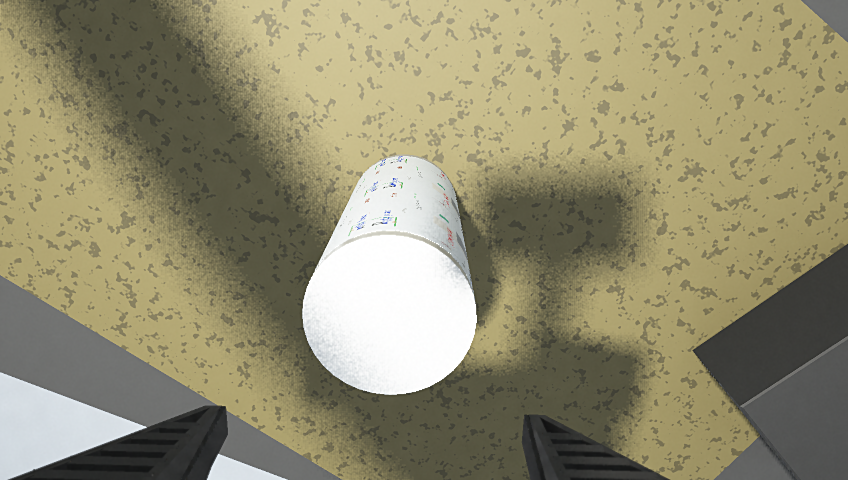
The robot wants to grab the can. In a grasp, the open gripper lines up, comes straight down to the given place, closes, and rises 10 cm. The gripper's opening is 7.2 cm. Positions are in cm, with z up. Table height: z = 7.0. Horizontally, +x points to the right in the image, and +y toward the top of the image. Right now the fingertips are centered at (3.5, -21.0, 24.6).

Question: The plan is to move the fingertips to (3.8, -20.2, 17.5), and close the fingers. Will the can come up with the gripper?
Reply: Yes.

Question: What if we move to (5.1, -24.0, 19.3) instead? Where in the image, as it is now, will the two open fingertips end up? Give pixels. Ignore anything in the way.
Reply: (328, 406) and (540, 412)
